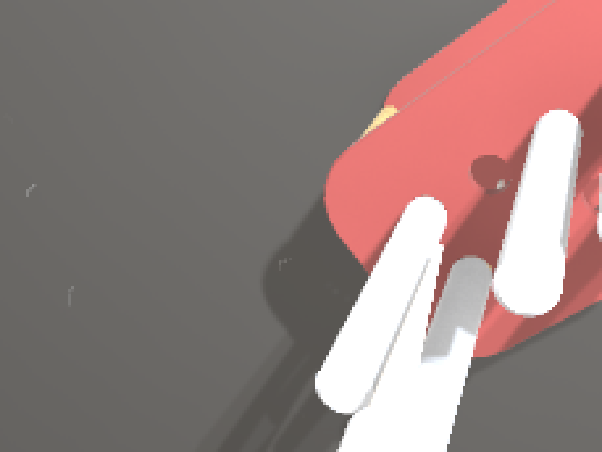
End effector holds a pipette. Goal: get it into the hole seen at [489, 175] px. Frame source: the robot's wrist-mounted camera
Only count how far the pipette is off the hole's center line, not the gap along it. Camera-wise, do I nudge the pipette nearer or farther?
nearer

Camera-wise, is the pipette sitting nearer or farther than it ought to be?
farther

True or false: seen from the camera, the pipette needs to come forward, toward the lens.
True

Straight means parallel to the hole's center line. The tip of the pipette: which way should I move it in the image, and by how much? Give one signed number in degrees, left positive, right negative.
-2°

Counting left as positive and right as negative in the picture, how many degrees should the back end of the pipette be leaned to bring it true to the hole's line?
2°

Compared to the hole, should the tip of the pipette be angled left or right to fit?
Right.

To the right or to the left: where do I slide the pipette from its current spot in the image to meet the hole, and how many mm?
To the right, 3.8 mm
